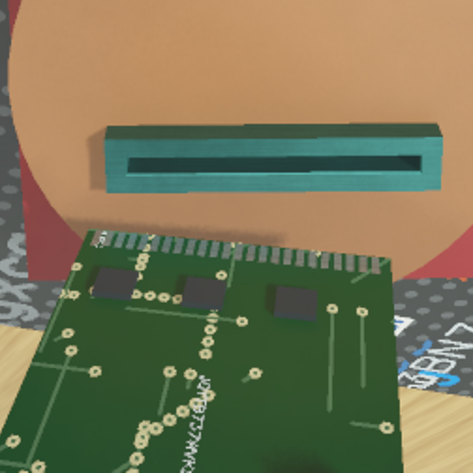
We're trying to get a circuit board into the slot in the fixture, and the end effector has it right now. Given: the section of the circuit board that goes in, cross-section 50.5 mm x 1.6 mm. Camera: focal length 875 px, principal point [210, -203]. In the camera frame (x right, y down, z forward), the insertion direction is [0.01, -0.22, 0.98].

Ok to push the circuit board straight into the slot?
Not yet. Swing the circuit board's back end 8 deg to the right, pivoting on its leading end. Shift the circuit board 7.2 mm to the right and 6.7 mm nearer to the camera. Then guide it straight in.
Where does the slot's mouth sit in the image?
[273, 165]
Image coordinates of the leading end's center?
[236, 246]
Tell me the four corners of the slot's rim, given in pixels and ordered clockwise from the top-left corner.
[126, 159], [420, 156], [420, 172], [126, 174]
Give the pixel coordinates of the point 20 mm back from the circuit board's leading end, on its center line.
[218, 342]
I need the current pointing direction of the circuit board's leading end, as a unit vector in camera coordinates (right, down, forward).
[0.16, -0.20, 0.97]
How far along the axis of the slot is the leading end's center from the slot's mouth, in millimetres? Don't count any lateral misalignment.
11.3 mm
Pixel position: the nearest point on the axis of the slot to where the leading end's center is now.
[277, 209]
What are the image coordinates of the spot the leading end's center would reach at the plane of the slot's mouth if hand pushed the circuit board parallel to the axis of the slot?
[234, 200]
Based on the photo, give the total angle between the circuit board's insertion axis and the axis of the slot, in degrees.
9
